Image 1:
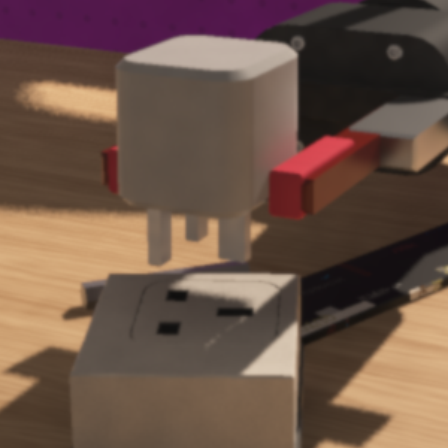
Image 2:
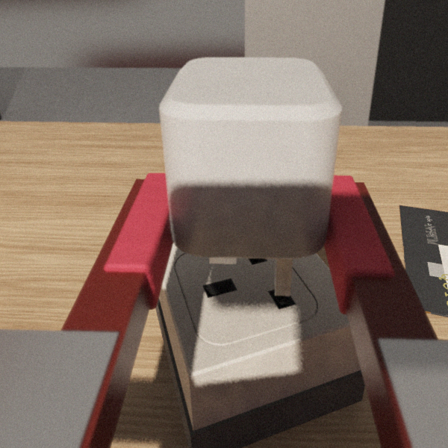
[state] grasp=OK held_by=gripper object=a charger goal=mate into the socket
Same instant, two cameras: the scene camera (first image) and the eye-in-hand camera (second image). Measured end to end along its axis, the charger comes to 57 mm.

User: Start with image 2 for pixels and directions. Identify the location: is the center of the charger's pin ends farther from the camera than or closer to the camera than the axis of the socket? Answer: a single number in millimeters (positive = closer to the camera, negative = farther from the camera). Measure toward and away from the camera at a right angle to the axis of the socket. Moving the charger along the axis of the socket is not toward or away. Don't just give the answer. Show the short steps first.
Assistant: Image 2: leading end at (248, 260), socket at (241, 282)
Image 1: leading end at (209, 255), socket at (207, 311)
Let g be the gap along the axis, d the offset away from image 2's camera, and s the offset to the right in image 2
s ≈ 2.1 mm
In image 2 it looks 6.2 mm out along the axis: 0.74 g + 0.67 d - 0.01 s = 6.2
In image 1 it looks 15.3 mm out along the axis: 0.91 g - 0.36 d + 0.18 s = 15.3
Solving: g = 14.0 mm, d = -6.1 mm
So: 6.1
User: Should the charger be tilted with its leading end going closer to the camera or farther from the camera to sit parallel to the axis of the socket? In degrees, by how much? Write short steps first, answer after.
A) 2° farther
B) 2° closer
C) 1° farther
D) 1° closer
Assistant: Leading end at (248, 260)
50 mm back along its center line: (250, 104)
If it were straight, that would be at (248, 101)
The difference has a component of 2.4 px closer to the camera
At about 1.22 px/mm, that's 2.4 / 1.22 = 2.0 mm
Its tail end leans asin(2.0 / 50) = 2° that way, so its leading end points farther from the camera
So: B
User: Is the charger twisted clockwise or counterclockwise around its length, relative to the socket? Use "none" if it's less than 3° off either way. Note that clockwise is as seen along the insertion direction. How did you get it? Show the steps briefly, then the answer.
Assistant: Across its leading end, its midline runs from (210, 260) to (286, 261)
Matched to the socket, that would run from (211, 270) to (282, 252)
So it's rolled about 22° clockwise
So: Clockwise
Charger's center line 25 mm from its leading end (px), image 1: (209, 167)
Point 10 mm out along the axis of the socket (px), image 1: (207, 277)
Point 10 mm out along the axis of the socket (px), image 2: (241, 258)
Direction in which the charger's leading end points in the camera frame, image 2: [0.00, 0.89, 0.46]
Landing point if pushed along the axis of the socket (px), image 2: (247, 295)
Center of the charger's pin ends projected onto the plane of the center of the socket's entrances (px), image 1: (210, 302)
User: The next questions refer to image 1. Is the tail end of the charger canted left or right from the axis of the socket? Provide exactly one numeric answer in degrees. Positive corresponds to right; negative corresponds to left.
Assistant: 1
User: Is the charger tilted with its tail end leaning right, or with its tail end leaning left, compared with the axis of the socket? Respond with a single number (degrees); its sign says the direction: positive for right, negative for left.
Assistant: 1
